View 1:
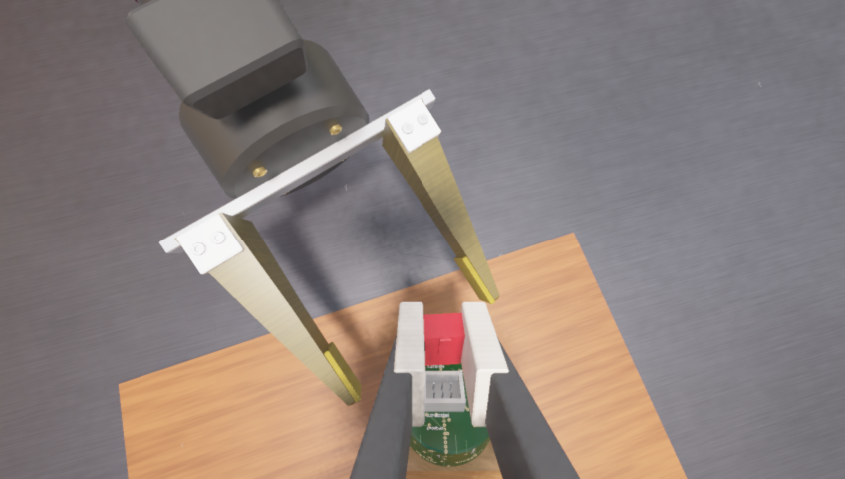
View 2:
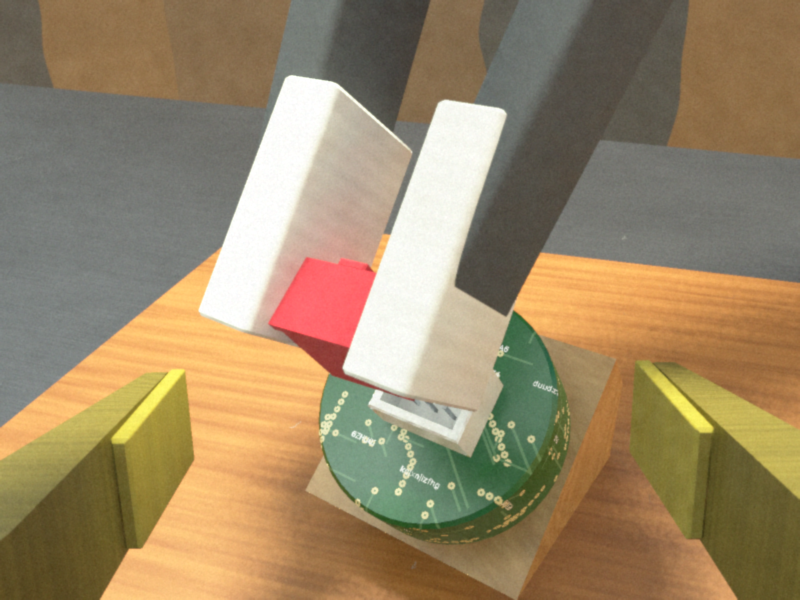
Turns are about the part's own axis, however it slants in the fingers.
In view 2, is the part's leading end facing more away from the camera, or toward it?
away
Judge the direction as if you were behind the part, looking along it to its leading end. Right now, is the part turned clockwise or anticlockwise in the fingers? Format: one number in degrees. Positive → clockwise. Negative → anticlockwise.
-4
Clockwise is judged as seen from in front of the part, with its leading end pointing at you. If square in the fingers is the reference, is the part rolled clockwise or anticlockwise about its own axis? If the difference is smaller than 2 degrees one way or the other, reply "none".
clockwise
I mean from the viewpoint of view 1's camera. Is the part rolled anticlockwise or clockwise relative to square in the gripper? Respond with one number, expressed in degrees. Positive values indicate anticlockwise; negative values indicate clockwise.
4
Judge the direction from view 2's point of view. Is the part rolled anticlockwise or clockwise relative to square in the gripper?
anticlockwise
